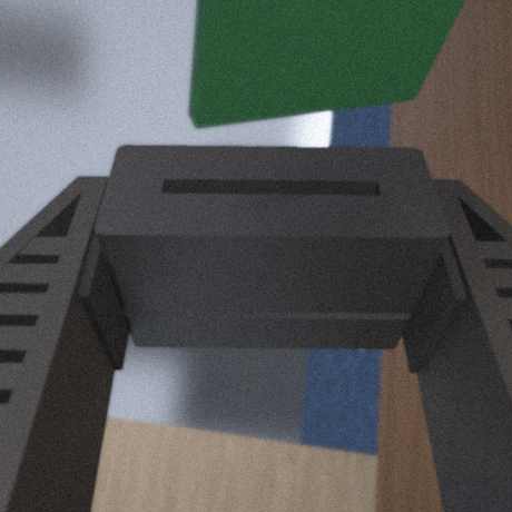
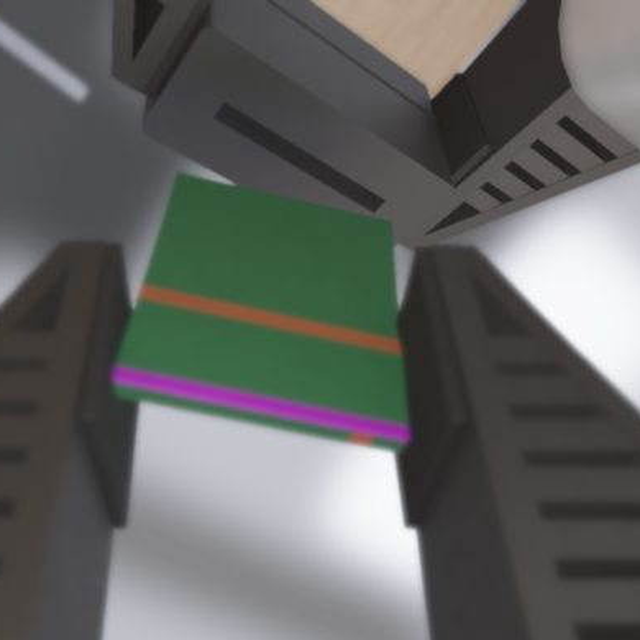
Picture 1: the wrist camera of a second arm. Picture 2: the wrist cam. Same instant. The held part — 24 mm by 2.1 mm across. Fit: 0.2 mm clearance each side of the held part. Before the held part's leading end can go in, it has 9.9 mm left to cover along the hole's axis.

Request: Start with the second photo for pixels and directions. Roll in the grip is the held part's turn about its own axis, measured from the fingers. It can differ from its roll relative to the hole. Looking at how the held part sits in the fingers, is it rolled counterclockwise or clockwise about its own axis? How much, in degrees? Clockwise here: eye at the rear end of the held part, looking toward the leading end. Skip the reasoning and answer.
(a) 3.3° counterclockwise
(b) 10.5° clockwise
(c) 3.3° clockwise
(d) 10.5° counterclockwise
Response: b
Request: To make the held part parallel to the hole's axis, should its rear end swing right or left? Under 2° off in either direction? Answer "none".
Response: Right
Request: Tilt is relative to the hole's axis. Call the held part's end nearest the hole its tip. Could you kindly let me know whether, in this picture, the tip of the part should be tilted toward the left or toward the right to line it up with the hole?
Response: The tip should be tilted toward the left.
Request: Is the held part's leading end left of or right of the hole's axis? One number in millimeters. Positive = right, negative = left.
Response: -3
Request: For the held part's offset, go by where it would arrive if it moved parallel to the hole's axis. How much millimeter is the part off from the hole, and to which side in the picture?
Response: 3 mm to the left
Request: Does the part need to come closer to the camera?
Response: No.
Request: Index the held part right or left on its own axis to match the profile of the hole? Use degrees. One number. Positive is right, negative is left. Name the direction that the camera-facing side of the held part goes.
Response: 23.2
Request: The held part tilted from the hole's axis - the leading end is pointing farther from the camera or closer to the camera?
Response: Farther
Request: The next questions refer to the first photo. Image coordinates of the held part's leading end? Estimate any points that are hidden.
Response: (309, 108)
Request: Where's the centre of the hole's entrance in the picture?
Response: (271, 187)
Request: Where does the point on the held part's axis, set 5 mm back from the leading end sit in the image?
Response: (324, 61)
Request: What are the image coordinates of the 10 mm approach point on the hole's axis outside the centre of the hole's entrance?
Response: (275, 108)
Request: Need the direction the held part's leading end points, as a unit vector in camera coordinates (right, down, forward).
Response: [-0.16, 0.58, 0.80]
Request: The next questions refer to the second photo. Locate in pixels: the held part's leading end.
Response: (283, 204)
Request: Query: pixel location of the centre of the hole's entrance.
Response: (304, 161)
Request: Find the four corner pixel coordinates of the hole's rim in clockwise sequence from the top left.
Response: (224, 101), (386, 200), (373, 213), (213, 117)
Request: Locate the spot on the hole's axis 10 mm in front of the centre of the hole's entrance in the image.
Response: (308, 216)
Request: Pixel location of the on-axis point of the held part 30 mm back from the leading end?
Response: (262, 400)
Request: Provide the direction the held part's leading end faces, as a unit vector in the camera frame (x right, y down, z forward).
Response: [0.09, -0.71, 0.69]
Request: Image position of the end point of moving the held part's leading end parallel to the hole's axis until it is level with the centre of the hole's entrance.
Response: (281, 149)
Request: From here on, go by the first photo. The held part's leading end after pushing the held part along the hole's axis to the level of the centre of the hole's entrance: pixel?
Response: (300, 186)
